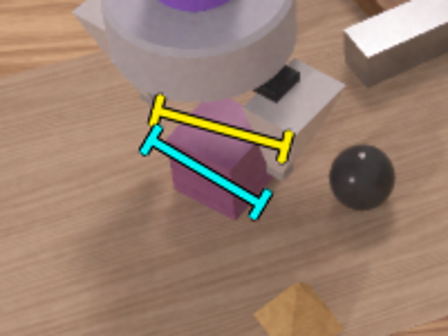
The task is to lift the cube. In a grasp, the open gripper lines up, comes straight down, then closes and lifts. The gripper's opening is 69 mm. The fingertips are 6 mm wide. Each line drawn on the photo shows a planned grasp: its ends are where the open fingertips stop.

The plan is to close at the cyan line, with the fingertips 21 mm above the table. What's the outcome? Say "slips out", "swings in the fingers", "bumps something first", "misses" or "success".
success
